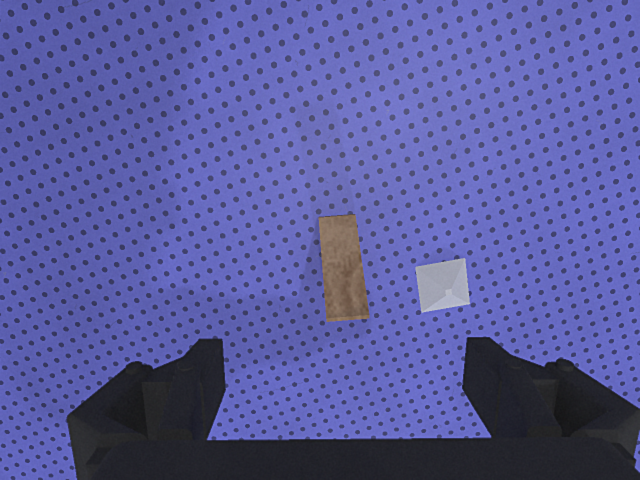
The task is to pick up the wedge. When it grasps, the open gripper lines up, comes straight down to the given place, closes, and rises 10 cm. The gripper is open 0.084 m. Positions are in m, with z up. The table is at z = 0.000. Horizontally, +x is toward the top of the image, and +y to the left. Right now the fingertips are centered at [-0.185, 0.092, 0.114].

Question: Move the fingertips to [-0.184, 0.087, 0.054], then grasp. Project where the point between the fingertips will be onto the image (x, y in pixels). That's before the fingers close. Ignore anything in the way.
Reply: [347, 295]

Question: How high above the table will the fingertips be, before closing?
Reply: 0.054 m

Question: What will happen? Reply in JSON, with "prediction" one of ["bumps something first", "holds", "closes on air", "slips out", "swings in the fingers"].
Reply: {"prediction": "closes on air"}
